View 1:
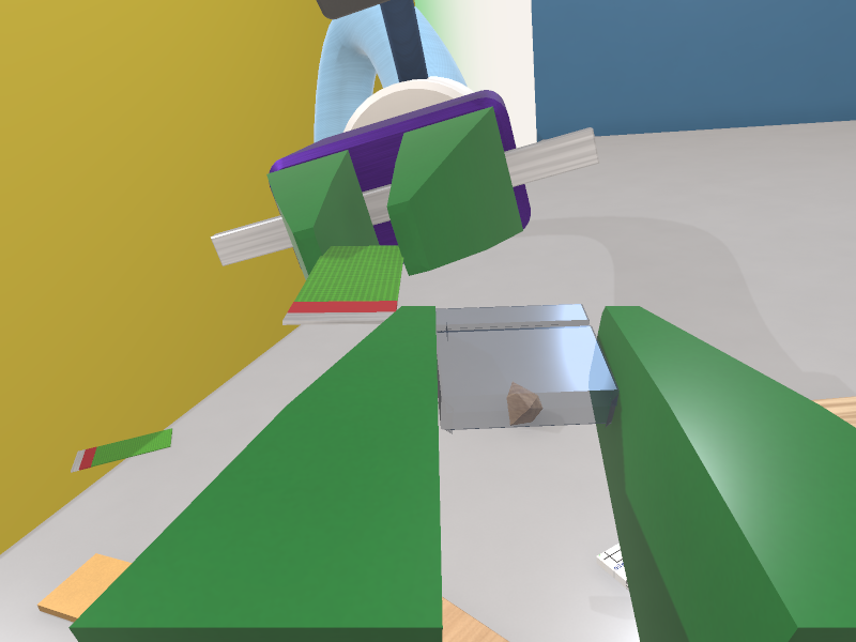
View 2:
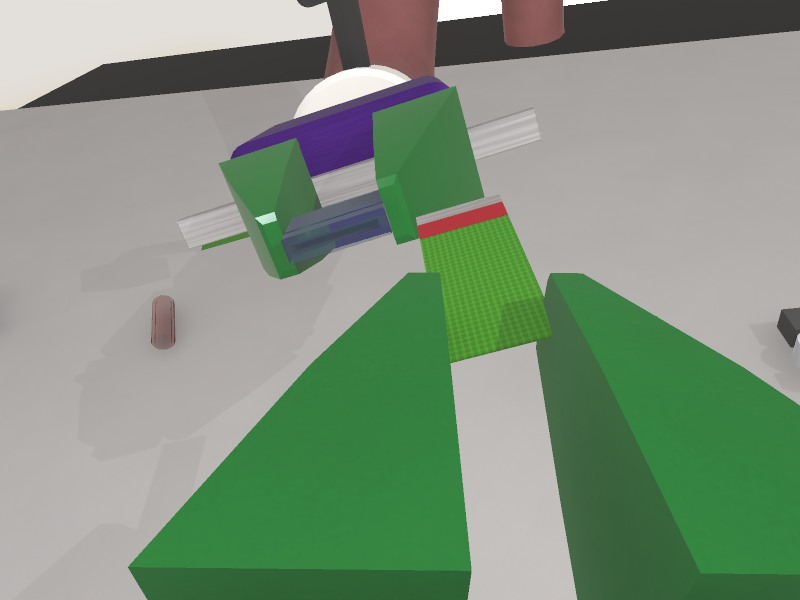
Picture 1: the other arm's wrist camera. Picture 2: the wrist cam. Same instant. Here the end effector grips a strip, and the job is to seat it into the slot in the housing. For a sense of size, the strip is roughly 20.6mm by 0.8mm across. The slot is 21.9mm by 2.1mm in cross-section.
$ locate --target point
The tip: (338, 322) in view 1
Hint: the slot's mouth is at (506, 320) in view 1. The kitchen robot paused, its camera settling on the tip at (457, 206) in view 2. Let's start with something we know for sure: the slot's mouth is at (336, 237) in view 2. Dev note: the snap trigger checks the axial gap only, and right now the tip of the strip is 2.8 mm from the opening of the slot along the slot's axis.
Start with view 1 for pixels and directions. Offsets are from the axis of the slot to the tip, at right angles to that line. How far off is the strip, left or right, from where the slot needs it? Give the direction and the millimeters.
30.5 mm left

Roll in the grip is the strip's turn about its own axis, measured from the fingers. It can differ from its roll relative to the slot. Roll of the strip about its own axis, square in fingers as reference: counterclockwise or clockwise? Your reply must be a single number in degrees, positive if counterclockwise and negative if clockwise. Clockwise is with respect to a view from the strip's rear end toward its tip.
16

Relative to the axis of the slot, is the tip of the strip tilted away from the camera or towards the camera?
towards

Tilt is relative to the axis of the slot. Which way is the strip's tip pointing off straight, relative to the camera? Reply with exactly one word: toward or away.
toward

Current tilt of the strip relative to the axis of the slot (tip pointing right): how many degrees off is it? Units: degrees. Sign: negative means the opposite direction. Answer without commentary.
-3

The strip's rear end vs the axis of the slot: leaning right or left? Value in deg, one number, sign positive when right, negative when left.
3
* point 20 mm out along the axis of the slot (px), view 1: (491, 261)
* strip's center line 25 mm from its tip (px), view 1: (354, 278)
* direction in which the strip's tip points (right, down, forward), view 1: [0.00, 0.38, -0.93]
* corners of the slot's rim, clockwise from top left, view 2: (293, 246), (377, 219), (379, 227), (296, 254)
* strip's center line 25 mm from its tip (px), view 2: (475, 264)
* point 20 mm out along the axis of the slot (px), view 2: (331, 262)
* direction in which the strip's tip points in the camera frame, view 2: [-0.07, -0.60, 0.79]
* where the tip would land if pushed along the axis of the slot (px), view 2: (455, 204)
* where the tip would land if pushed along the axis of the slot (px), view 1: (337, 332)

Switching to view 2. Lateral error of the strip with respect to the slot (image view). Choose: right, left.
Right

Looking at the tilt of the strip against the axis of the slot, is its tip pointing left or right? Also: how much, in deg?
1° left
